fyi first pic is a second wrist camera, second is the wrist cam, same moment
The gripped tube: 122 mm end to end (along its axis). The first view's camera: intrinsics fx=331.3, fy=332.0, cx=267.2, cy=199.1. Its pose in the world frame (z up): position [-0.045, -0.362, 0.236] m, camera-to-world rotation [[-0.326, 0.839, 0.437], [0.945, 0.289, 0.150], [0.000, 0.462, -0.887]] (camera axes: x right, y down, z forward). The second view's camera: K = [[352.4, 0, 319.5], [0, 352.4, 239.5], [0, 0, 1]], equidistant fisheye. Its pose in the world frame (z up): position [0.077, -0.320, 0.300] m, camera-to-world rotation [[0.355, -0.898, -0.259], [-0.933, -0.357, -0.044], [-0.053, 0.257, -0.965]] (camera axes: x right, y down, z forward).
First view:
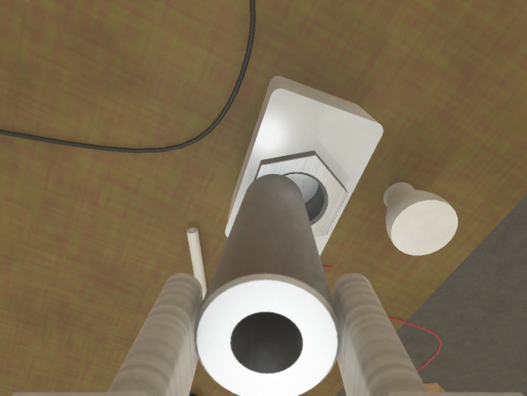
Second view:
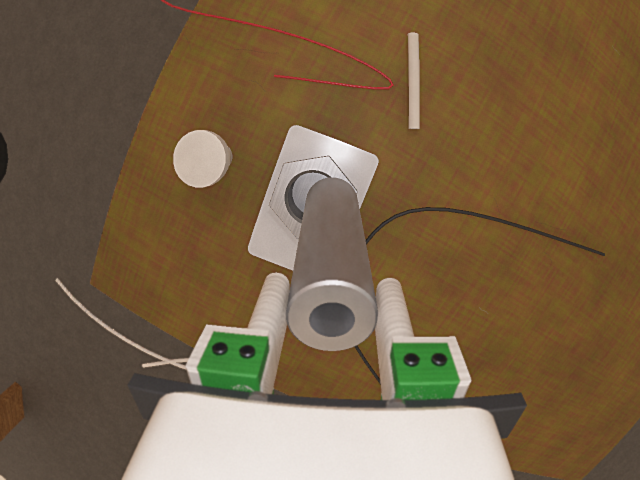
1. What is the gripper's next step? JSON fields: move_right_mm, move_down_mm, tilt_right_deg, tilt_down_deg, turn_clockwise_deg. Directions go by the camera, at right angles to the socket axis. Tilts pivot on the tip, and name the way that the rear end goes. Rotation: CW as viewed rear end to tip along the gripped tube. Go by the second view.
{"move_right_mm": -13.3, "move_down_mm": -1.8, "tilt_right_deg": -1, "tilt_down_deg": -12, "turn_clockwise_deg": 0}
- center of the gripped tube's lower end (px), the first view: (273, 203)
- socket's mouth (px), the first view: (295, 202)
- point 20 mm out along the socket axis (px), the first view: (298, 219)
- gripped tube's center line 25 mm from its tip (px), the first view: (272, 216)
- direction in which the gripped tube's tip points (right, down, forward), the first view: [0.03, -0.26, 0.97]
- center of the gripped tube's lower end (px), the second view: (331, 202)
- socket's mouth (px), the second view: (312, 198)
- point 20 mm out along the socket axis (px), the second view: (310, 202)
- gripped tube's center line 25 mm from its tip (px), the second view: (331, 216)
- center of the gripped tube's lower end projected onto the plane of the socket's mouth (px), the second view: (331, 201)
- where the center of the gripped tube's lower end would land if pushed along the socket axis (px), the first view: (273, 200)
